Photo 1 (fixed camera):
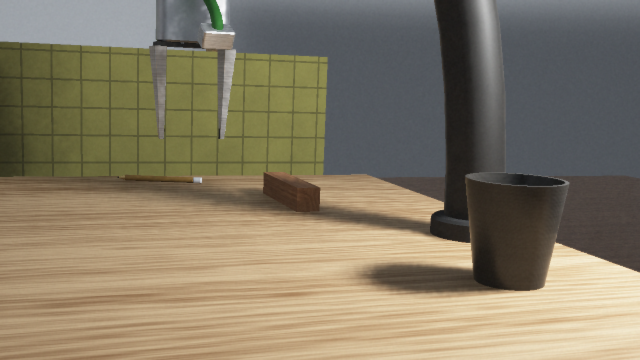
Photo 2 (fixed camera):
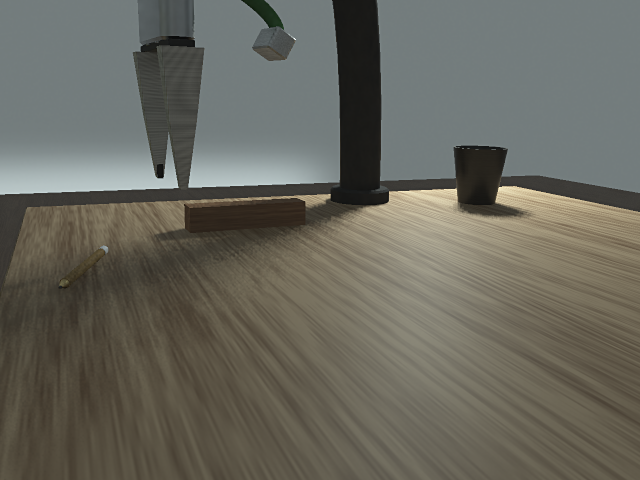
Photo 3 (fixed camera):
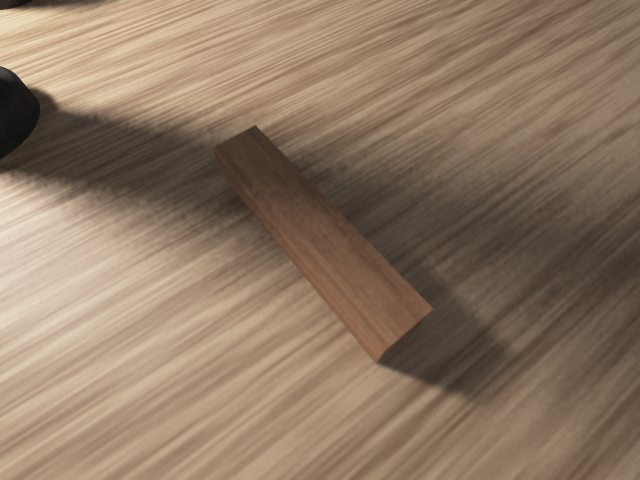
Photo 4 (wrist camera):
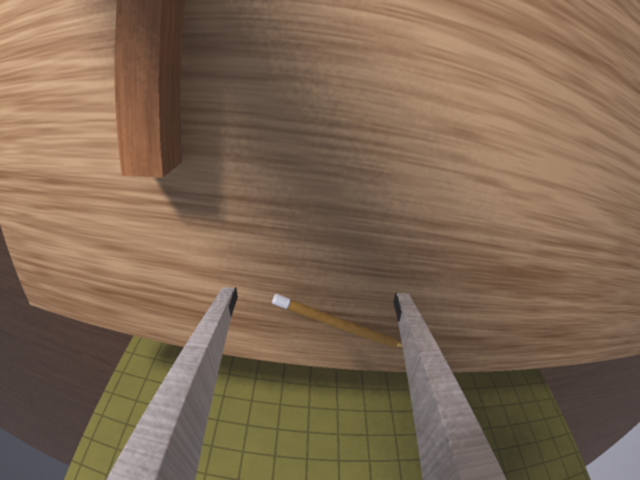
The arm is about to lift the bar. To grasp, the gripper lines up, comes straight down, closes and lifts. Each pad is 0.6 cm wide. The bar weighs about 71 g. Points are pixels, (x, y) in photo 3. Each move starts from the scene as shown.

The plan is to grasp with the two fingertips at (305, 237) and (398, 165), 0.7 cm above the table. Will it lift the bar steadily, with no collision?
No

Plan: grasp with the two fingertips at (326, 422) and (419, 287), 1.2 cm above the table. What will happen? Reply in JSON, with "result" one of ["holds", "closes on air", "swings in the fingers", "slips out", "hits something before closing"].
{"result": "holds"}

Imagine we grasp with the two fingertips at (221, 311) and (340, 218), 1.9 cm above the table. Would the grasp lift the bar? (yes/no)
yes

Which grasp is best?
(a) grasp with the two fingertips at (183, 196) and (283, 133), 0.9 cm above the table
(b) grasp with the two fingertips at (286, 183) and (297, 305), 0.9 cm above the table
(a)

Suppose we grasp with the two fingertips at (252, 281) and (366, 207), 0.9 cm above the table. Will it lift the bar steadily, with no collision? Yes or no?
Yes

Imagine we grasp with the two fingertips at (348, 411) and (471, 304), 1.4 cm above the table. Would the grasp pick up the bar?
No

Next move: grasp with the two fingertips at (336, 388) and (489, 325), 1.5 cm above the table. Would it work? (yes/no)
no

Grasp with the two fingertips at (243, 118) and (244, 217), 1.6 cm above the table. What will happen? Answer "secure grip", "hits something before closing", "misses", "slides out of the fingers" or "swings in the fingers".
slides out of the fingers

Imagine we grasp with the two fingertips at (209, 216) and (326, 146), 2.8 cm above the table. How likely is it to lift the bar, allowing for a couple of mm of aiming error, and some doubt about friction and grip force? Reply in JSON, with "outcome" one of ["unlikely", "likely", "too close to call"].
{"outcome": "too close to call"}
